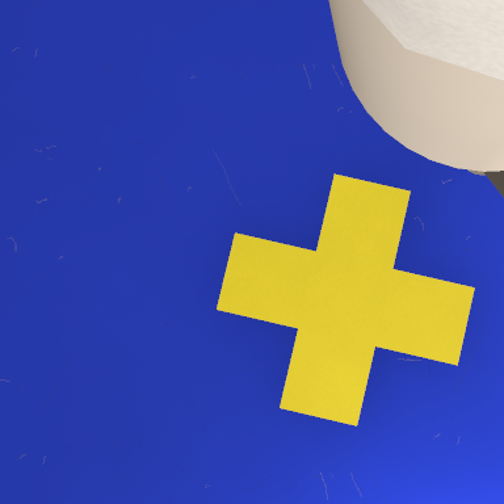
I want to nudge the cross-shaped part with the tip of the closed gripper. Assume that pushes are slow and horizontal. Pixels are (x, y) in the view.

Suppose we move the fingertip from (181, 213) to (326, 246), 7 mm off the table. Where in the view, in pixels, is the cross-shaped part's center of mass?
(346, 298)

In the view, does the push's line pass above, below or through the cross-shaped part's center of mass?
Above it

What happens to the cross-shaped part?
It slides, and turns clockwise by about 15° (seen from above).
